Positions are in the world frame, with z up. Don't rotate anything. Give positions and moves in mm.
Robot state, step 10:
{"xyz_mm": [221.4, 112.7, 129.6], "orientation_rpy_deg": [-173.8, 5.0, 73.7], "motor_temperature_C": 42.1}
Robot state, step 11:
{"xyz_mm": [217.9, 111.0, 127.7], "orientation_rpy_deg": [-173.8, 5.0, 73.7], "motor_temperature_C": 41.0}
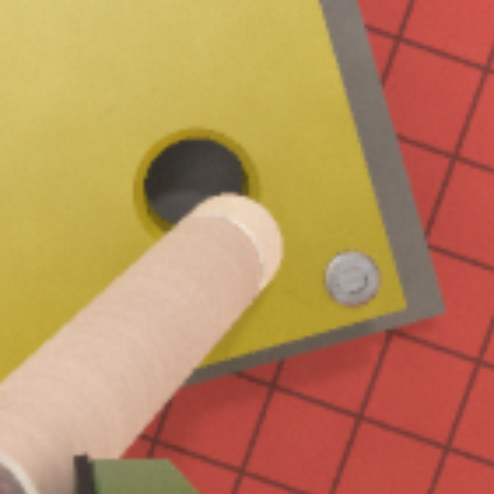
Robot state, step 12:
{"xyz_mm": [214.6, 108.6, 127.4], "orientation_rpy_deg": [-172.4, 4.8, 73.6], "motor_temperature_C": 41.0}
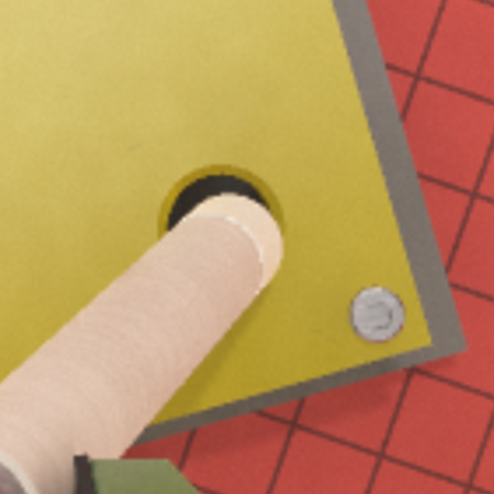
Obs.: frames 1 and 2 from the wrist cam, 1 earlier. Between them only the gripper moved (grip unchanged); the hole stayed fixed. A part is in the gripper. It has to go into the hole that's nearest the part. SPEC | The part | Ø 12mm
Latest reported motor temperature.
41.0 C
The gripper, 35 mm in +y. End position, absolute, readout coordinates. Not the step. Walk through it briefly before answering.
Now at [214.6, 108.6, 127.4]
Move by [0.0, 35.0, 0.0]
x: 214.6 + 0.0 = 214.6
y: 108.6 + 35.0 = 143.6
z: 127.4 + 0.0 = 127.4
=> [214.6, 143.6, 127.4]
